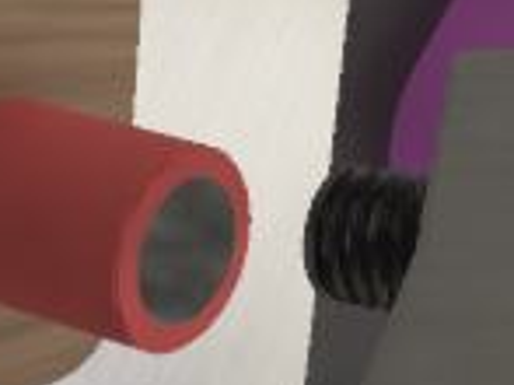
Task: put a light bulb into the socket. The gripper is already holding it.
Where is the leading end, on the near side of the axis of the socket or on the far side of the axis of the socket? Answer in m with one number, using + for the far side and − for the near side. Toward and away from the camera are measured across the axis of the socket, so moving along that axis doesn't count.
0.002
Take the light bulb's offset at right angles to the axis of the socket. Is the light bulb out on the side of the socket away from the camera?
Yes
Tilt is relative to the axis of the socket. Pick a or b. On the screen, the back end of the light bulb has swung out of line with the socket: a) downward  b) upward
b
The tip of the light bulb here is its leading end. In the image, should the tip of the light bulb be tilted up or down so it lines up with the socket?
up
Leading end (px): (338, 230)
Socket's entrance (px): (189, 251)
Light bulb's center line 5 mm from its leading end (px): (391, 241)
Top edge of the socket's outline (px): (211, 177)
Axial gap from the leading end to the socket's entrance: 0.012 m
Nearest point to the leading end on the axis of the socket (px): (309, 286)
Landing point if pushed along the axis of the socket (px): (219, 198)
